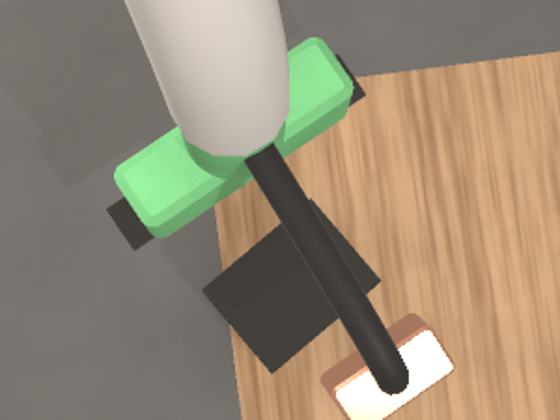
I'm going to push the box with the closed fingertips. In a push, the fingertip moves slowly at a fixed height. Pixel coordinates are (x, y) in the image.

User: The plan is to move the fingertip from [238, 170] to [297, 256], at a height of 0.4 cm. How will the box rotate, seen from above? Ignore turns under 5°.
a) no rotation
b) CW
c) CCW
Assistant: b

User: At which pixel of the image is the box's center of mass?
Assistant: [290, 288]
